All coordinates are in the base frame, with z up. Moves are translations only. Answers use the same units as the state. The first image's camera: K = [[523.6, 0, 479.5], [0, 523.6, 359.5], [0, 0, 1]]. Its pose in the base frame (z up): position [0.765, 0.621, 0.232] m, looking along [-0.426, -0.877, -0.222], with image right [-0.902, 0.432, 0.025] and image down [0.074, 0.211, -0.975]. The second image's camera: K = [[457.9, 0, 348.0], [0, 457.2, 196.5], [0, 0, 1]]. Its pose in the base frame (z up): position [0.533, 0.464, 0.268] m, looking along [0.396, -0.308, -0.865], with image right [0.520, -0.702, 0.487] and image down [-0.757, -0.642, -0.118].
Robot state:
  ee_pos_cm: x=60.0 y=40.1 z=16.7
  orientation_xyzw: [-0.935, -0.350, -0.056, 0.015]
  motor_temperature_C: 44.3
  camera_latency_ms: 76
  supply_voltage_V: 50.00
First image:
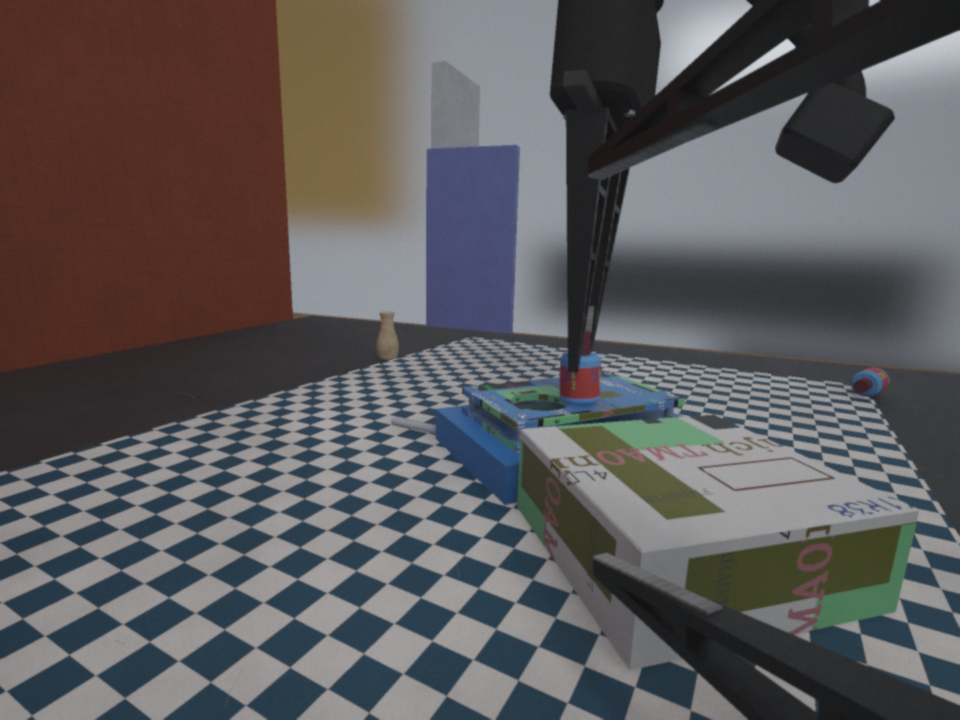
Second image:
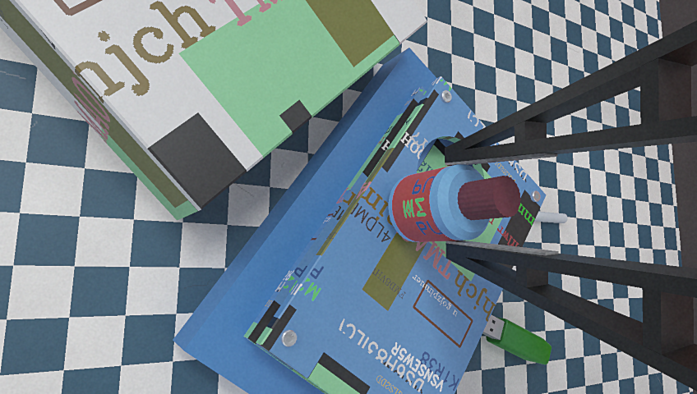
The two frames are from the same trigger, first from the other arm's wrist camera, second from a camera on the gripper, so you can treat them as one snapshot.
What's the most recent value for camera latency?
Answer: 76 ms
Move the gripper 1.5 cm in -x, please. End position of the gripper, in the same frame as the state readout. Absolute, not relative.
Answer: x=58.5 y=40.1 z=16.7
